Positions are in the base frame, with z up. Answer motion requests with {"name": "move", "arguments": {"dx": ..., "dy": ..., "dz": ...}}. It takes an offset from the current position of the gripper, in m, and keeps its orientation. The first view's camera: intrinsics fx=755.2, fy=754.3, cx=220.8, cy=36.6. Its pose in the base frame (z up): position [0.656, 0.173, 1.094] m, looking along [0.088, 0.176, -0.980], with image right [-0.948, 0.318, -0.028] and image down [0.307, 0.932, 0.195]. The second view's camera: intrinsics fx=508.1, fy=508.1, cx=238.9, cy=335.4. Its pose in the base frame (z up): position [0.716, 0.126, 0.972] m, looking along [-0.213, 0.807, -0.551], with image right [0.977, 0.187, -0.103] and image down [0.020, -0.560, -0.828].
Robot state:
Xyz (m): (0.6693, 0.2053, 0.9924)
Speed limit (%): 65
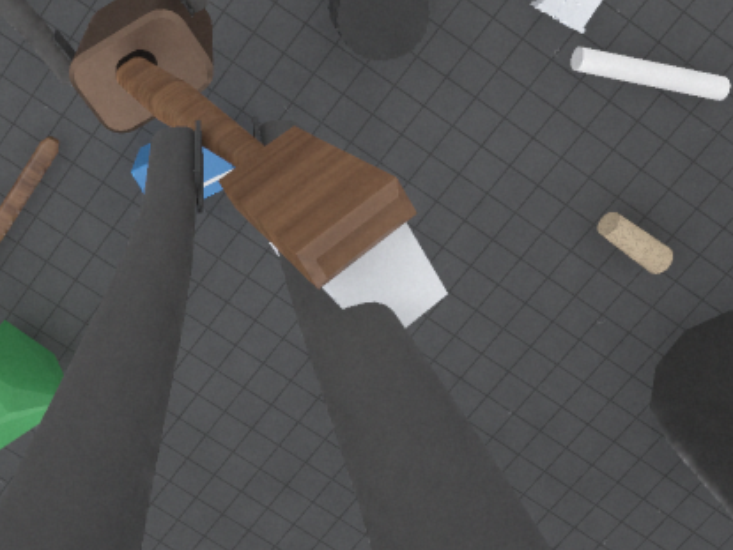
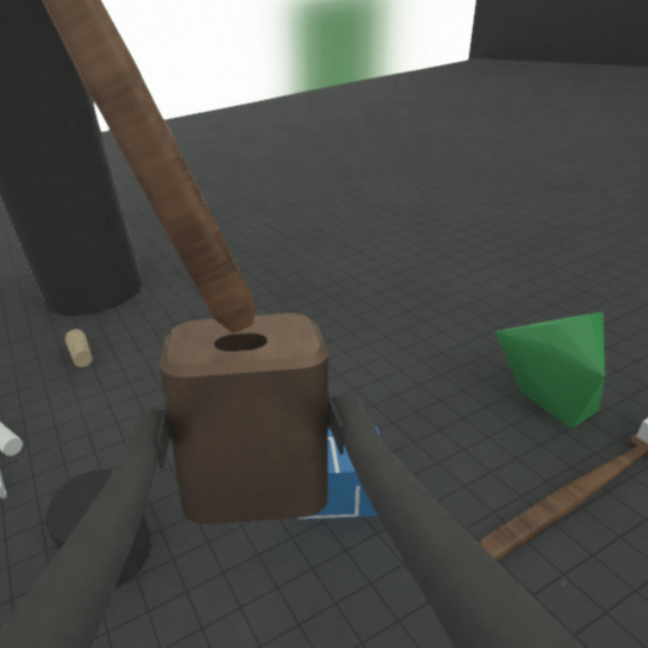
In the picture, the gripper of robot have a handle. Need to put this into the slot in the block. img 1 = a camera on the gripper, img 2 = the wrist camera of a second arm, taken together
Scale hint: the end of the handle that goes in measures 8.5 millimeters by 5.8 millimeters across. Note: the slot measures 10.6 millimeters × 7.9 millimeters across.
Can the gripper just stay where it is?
{"name": "move", "arguments": {"dx": 0.0000, "dy": 0.0000, "dz": 0.0000}}
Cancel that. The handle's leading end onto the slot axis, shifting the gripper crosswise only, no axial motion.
{"name": "move", "arguments": {"dx": -0.0008, "dy": 0.0012, "dz": -0.0002}}
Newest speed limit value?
65%
